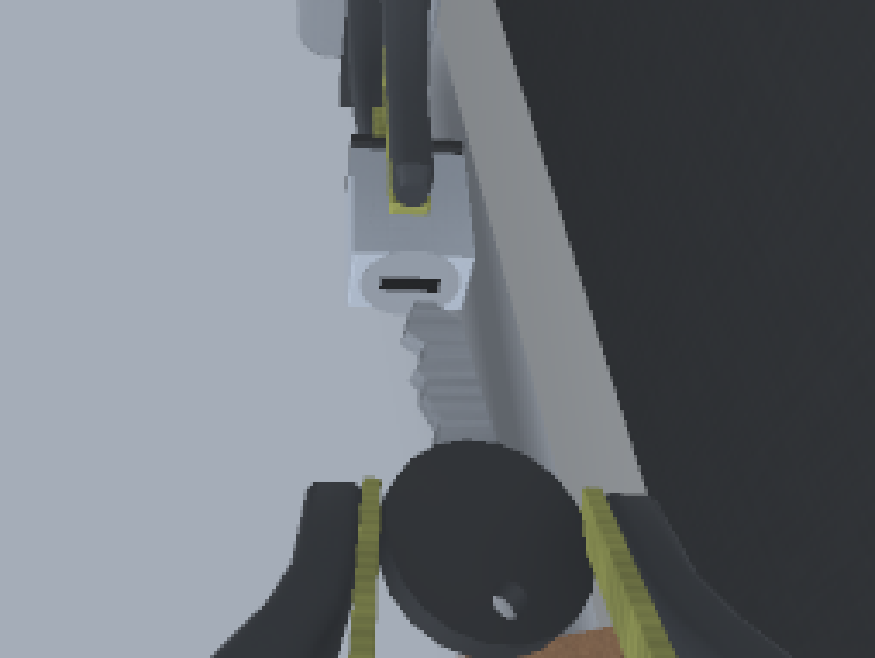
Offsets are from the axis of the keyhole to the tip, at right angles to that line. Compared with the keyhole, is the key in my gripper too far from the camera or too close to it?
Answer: It's too close to the camera.
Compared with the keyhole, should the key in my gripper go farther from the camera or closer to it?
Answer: It should go farther from the camera.
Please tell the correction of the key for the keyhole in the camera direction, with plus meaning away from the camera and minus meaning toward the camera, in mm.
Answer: +11.6 mm
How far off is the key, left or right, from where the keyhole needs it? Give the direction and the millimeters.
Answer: 1.2 mm right
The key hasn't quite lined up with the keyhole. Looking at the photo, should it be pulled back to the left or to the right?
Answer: It should be pulled back to the left.
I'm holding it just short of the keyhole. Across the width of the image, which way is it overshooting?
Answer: To the right.
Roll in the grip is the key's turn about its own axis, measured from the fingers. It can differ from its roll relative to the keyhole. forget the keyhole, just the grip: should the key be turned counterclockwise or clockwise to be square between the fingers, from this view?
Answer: counterclockwise
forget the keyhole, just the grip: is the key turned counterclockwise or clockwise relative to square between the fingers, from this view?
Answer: clockwise
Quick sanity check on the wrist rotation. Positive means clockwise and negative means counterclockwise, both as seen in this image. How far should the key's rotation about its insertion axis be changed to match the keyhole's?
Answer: -11°
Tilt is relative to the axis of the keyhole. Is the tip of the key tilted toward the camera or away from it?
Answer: toward
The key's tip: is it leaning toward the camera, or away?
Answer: toward
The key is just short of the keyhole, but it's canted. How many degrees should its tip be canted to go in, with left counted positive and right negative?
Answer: -9°
